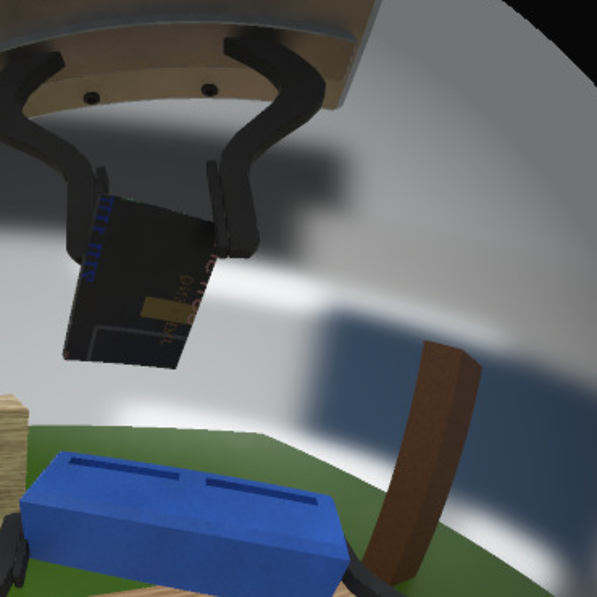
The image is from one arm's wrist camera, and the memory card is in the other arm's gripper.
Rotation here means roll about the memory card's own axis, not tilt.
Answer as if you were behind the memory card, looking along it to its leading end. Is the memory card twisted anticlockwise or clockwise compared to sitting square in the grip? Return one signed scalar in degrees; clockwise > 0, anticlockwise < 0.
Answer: -23.9
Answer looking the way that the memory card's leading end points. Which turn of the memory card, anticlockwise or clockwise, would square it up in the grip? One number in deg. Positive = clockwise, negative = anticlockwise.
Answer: 23.9
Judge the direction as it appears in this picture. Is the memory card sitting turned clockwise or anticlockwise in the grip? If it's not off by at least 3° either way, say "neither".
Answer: anticlockwise
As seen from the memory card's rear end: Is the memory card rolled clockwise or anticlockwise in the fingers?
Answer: anticlockwise
